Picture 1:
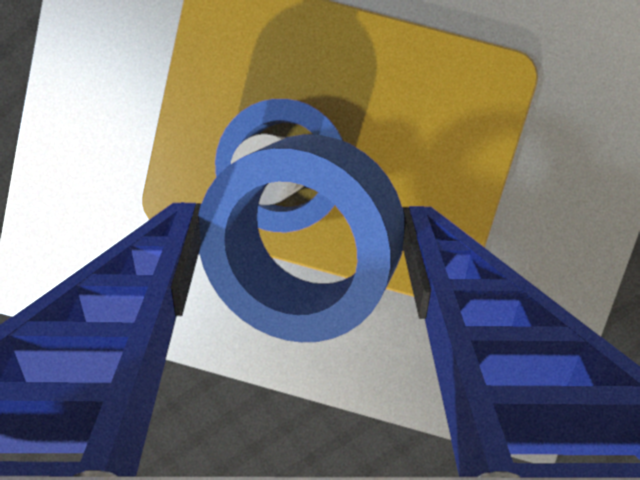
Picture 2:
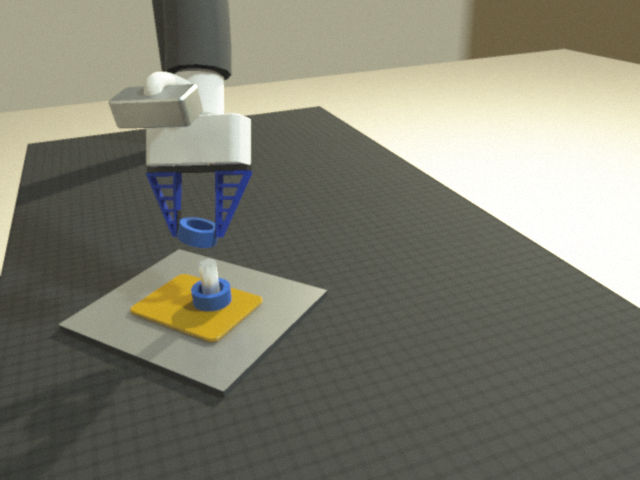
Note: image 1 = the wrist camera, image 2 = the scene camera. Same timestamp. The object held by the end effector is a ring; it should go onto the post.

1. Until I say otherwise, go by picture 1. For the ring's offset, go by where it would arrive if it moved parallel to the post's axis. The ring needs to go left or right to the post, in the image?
Left

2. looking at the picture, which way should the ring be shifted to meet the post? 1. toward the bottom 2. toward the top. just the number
2

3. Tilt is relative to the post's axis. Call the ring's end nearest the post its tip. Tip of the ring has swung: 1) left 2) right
2

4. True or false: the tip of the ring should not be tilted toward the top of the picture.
True

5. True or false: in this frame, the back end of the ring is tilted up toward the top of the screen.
False

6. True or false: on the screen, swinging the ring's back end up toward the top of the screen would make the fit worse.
False
